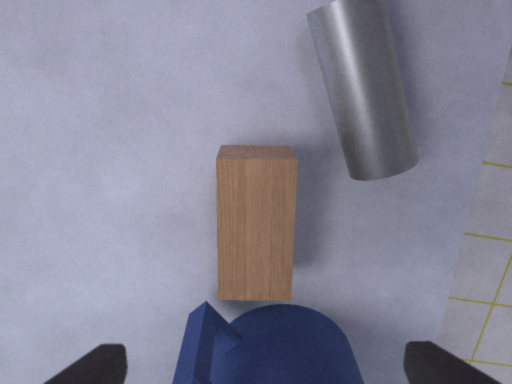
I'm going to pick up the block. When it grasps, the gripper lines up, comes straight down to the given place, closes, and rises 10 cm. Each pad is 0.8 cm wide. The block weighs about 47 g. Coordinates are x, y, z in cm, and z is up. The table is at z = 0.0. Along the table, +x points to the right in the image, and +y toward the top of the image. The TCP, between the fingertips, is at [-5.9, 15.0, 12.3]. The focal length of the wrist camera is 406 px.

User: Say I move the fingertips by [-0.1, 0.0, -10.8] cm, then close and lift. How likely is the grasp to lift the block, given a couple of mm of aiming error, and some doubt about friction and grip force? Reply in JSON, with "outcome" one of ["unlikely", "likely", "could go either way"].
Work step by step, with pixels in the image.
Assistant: Open fingertips: [188, 207] and [321, 206]
Their height above the table: 1.5 cm
Way in: clear.
The fingers overlap it by 1.8 cm from their tips.
Width at the pads: 3.4 cm
Once gripped, the pads press on it head-on.
Weight: about 47 g
Center of mass: [255, 220], 0.7 cm horizontally from the middle of where it's gripped
The pads can hold that.
Answer: {"outcome": "likely"}

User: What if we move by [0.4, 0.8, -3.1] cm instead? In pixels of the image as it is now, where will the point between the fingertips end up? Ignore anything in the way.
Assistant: [275, 265]

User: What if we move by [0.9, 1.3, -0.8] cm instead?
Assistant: [301, 288]

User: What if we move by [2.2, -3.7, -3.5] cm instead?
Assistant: [326, 376]

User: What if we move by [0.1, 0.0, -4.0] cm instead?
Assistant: [263, 272]

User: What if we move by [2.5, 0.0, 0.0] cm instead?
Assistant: [371, 354]

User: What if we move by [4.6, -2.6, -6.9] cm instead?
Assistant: [369, 294]
